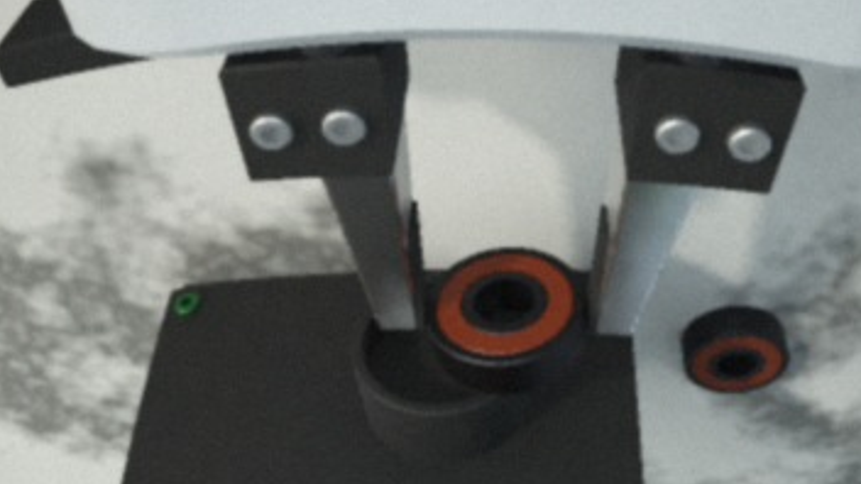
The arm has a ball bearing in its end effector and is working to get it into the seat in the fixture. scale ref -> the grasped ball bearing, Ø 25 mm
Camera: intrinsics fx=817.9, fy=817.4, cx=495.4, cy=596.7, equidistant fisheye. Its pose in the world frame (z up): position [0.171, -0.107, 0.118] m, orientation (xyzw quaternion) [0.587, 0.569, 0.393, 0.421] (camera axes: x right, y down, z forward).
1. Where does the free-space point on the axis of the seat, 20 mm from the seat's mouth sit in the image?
(429, 255)
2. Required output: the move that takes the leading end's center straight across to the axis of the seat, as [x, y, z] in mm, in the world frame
[-0.3, -11.2, 0.3]
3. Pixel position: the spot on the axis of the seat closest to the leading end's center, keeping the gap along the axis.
(439, 333)
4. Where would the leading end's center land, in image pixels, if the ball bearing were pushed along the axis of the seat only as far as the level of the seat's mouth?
(509, 337)
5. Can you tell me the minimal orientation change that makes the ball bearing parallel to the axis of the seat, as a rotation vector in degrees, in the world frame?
[0, 2, -6]
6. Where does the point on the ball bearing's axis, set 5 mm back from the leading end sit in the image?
(506, 311)
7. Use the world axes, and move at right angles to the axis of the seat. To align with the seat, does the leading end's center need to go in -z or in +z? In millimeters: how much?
0.3 mm +z
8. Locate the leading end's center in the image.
(509, 332)
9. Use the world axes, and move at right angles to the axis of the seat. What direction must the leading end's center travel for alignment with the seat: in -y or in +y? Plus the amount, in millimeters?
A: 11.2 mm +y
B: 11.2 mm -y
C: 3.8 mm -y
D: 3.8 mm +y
B
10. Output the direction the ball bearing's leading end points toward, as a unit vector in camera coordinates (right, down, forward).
[0.12, 0.37, 0.92]
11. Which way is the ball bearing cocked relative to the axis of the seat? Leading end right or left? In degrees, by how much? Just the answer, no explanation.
6 degrees right
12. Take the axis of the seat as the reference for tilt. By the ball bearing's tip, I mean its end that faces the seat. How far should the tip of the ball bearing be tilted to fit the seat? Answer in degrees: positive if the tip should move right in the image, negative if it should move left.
-6°
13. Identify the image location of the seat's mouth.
(440, 339)
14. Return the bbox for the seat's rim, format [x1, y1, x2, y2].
[362, 281, 518, 404]
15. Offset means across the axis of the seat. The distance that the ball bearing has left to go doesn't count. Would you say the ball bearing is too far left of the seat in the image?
No
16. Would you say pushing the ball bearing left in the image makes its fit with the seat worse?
No
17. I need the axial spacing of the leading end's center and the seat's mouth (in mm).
1.5
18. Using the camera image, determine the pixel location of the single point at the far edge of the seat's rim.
(437, 281)
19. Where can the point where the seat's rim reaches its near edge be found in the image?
(443, 404)
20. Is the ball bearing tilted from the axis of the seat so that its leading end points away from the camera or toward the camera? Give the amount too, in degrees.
2 degrees toward
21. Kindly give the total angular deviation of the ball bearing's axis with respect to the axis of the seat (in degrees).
6
